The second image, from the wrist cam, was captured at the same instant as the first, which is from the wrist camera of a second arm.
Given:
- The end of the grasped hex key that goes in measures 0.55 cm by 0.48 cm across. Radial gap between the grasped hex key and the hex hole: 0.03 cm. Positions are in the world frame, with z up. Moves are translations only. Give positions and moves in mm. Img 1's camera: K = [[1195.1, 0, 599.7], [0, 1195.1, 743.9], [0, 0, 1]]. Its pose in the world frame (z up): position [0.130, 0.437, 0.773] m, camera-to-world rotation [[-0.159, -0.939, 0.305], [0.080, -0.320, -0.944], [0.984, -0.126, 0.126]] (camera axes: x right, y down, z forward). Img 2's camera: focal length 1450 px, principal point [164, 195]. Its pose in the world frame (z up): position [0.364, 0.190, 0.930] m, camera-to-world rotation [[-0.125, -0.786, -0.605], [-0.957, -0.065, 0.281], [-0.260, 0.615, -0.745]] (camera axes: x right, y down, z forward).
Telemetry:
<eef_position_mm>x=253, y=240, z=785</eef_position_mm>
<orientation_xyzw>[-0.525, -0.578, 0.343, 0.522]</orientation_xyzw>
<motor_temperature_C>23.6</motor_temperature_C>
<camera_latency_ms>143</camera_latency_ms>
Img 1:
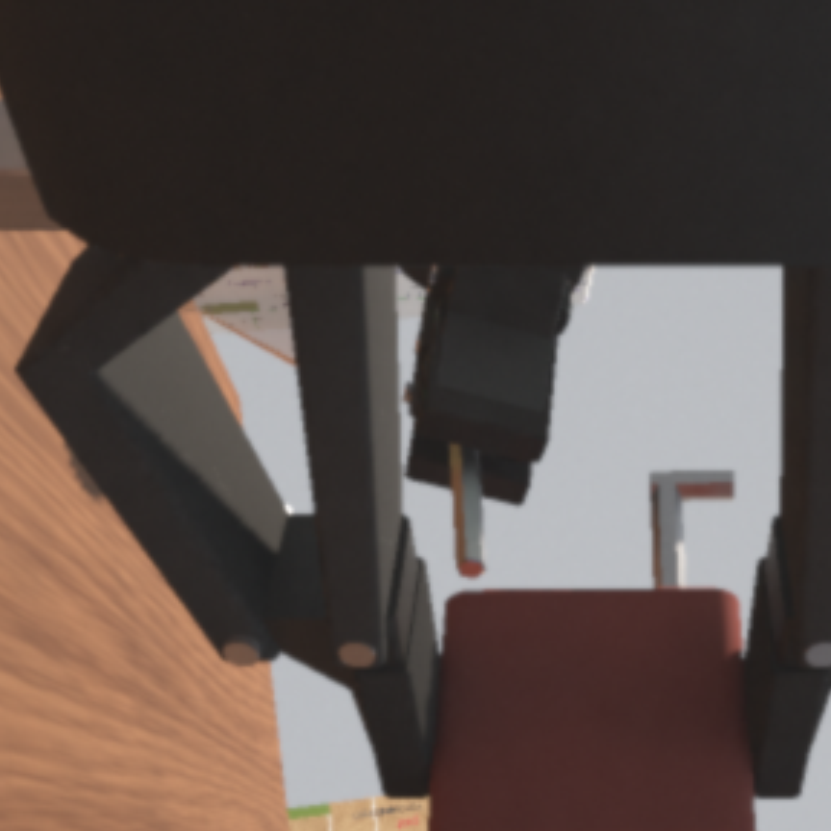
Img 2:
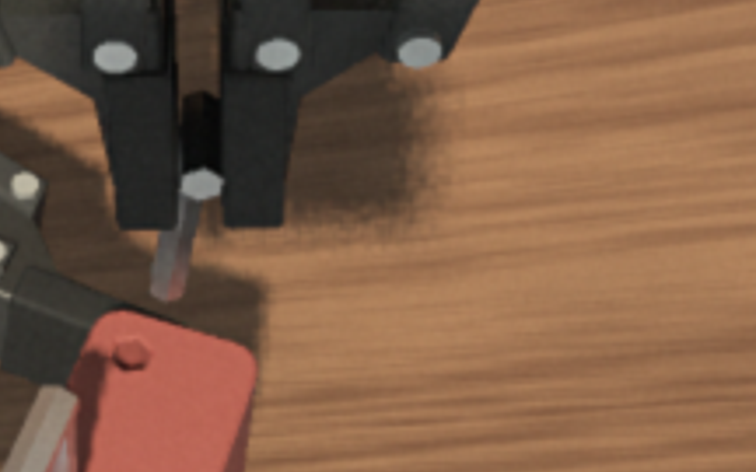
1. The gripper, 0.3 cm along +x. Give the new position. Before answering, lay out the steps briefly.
Now at x=253, y=240, z=785
Move by x=3, y=0, z=0
x: 253 + 3 = 256
y: 240 + 0 = 240
z: 785 + 0 = 785
Final answer: x=256, y=240, z=785
